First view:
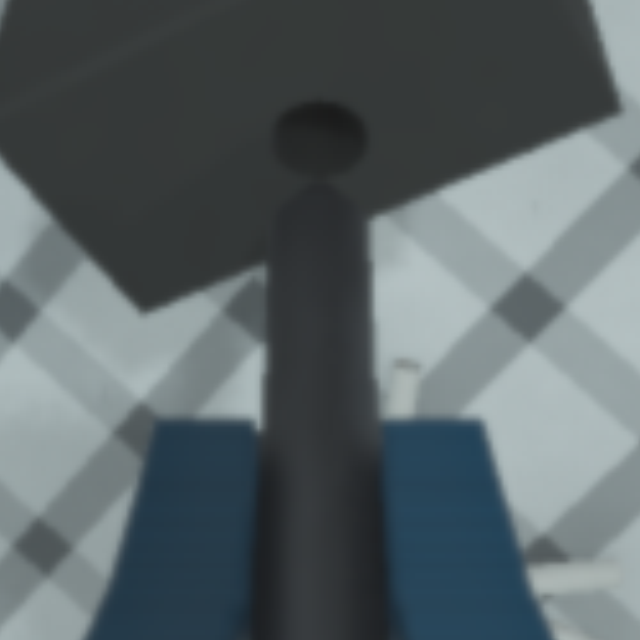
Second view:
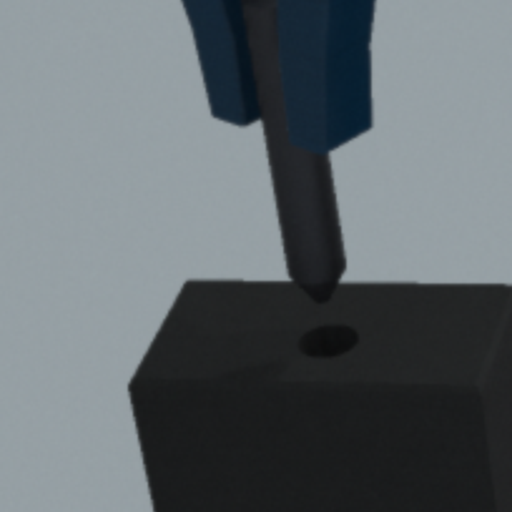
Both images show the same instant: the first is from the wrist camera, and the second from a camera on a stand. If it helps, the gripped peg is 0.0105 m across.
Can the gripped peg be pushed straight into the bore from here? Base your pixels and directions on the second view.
Yes. It's lined up and straight, so push it straight in.
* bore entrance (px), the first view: [319, 140]
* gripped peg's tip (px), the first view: [320, 191]
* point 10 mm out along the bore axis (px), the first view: [319, 199]
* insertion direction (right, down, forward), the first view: [0.00, -0.60, 0.80]
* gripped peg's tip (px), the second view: [322, 298]
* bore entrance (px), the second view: [328, 341]
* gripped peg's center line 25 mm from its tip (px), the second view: [301, 175]
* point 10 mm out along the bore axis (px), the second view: [320, 293]
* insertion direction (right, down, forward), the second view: [0.09, 0.85, 0.51]
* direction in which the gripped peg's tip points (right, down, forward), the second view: [0.10, 0.85, 0.51]
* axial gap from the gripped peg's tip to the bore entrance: 9 mm
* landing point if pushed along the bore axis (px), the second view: [329, 340]
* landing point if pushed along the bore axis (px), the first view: [320, 139]
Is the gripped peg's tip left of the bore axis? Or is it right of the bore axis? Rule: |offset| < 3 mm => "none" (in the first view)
none
